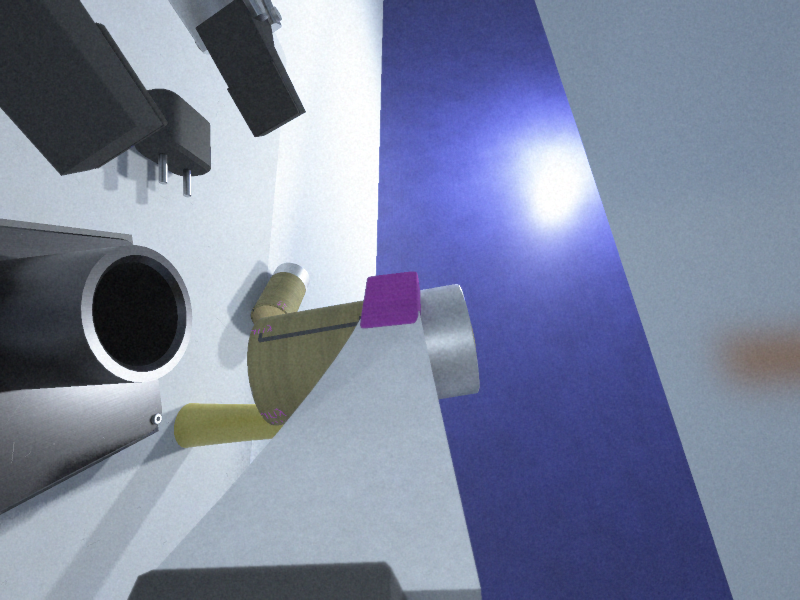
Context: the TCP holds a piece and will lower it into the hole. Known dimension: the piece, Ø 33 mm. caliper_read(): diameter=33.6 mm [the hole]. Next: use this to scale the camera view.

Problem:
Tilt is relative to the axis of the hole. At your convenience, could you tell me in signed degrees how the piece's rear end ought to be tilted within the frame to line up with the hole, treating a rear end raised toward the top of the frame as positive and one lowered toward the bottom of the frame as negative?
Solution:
-5°

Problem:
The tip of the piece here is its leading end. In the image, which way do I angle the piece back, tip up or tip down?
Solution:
Tip up

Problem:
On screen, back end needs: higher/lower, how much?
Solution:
Lower, 5°

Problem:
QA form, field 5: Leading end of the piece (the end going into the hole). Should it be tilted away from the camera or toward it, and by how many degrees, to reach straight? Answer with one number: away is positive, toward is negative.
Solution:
5°

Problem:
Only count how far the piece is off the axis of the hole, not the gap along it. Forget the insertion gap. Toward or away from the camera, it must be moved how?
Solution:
Toward the camera

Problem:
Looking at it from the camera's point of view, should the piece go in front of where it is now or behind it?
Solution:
front

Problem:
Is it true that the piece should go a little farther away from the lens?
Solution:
No

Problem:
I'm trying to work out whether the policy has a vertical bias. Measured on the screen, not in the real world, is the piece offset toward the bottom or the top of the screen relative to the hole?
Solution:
Bottom

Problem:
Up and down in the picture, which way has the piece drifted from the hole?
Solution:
Down
